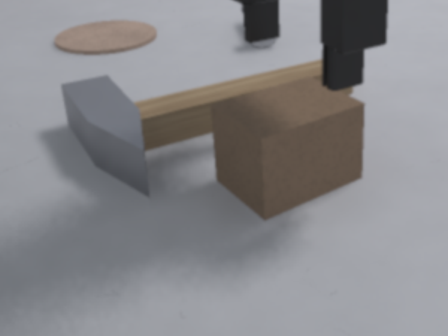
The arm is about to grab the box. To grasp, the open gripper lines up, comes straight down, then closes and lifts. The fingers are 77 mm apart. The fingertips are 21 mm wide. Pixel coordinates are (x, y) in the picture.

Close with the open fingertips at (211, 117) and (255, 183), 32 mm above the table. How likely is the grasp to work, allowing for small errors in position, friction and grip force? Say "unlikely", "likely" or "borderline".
likely
